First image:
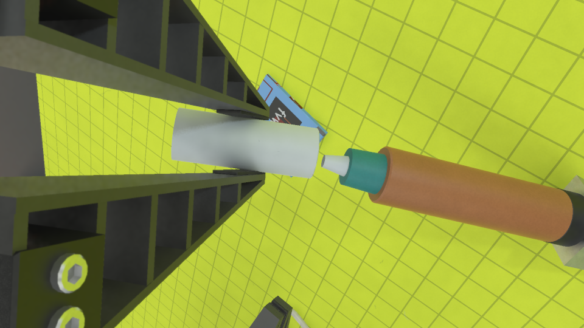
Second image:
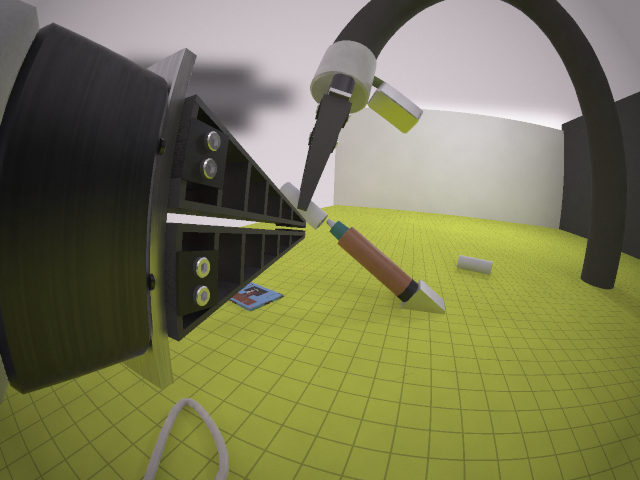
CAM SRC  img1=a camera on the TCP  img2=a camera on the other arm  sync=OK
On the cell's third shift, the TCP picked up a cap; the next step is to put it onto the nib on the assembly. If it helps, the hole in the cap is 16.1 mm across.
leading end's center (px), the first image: (313, 153)
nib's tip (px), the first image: (323, 160)
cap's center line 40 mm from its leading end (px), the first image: (204, 137)
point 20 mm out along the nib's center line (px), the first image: (269, 148)
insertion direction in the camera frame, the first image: [0.96, 0.22, 0.17]
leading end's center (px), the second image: (321, 222)
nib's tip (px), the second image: (327, 220)
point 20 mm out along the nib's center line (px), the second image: (312, 207)
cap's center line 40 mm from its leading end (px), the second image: (290, 195)
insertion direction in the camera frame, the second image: [0.74, 0.65, -0.17]
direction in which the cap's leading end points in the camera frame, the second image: [0.75, 0.66, -0.08]
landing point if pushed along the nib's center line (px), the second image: (324, 224)
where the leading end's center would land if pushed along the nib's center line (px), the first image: (321, 155)
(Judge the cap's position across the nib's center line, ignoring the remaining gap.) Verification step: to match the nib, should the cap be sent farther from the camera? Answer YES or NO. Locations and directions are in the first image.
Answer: NO
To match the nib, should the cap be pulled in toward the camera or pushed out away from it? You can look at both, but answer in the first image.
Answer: Pulled in
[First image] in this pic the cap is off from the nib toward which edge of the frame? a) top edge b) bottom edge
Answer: a
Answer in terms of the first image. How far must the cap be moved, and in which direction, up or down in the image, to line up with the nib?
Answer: 2 mm down
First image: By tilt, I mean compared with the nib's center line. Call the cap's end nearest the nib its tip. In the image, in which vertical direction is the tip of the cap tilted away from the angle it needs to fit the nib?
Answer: Up
